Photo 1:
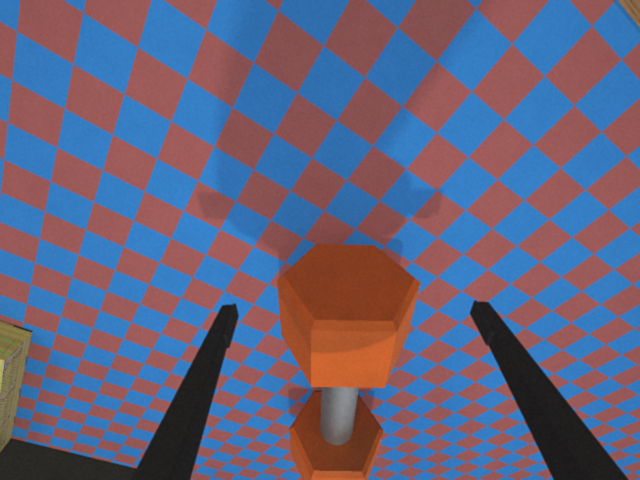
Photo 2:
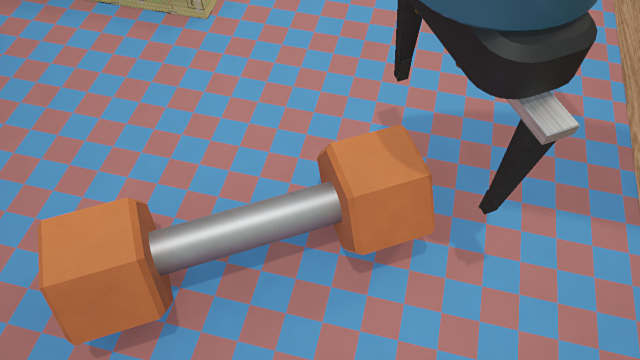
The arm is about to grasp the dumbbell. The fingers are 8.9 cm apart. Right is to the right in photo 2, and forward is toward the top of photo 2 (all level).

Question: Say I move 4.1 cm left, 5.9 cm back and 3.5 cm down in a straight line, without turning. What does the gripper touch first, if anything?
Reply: The dumbbell
